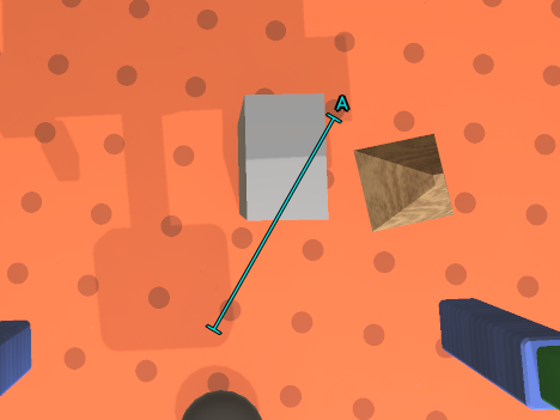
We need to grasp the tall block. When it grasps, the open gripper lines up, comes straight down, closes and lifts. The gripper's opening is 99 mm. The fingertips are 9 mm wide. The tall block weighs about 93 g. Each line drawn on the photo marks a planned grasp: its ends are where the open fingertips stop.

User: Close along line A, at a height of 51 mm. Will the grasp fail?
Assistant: Yes.
